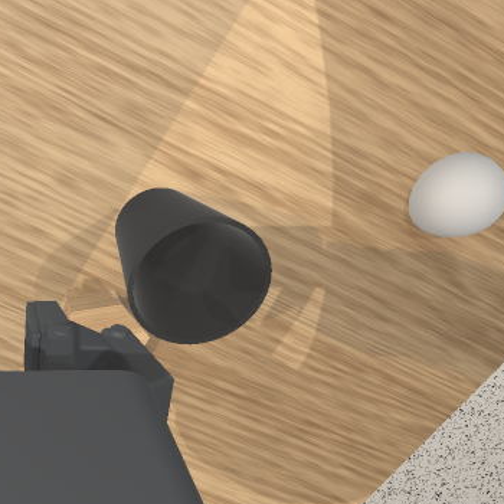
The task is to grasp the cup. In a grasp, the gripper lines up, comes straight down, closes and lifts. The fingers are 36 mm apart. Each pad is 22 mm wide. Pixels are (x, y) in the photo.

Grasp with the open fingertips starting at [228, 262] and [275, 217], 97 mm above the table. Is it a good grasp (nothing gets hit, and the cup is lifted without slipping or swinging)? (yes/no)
no
